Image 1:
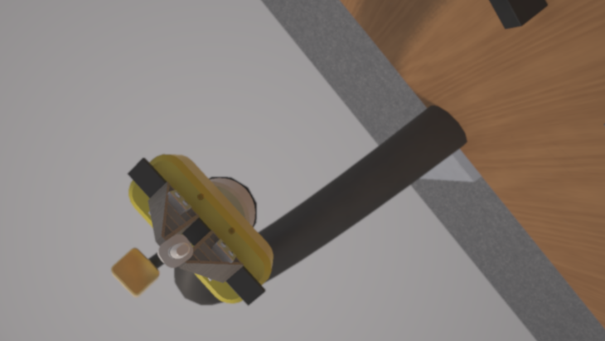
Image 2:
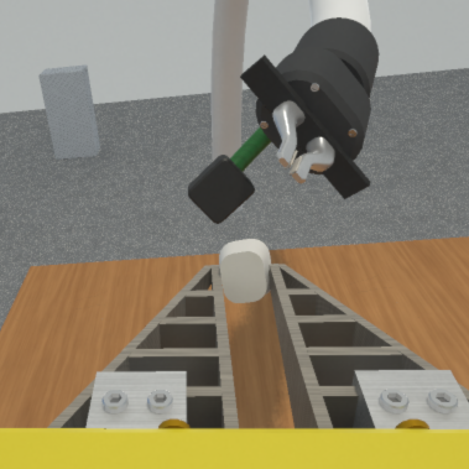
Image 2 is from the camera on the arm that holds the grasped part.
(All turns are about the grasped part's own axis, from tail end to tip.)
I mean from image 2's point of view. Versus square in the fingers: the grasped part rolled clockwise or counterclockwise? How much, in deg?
Counterclockwise, 8 degrees
